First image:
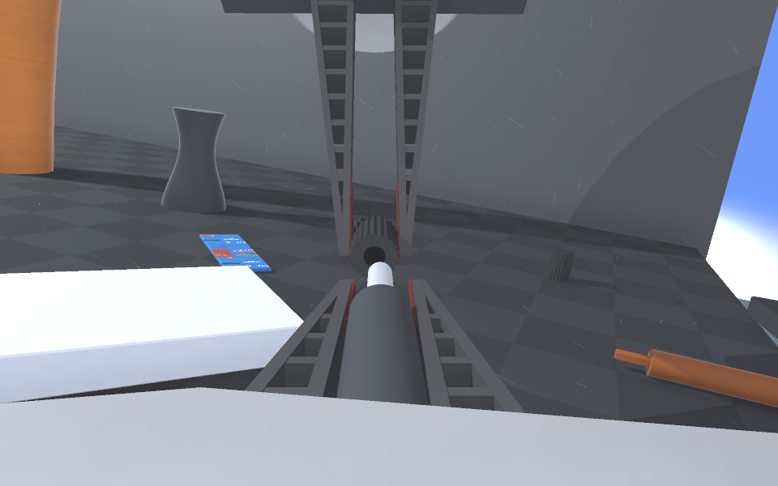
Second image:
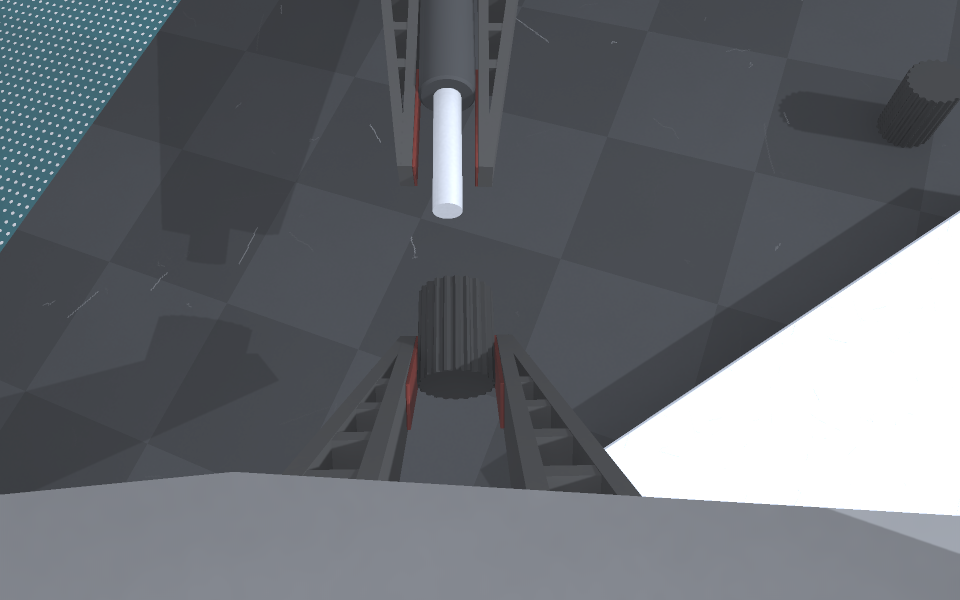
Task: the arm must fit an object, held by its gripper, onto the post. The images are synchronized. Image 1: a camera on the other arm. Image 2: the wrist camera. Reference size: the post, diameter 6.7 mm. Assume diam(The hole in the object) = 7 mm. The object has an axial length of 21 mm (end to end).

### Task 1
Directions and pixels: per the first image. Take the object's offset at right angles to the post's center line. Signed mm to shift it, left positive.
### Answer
-2 mm
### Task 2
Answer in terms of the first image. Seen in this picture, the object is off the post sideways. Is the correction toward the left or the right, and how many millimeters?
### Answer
Toward the right, 2 mm
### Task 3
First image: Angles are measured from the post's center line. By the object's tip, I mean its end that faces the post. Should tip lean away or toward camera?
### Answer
toward
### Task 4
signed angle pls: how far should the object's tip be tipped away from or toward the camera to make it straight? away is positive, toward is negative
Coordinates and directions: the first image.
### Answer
-6°
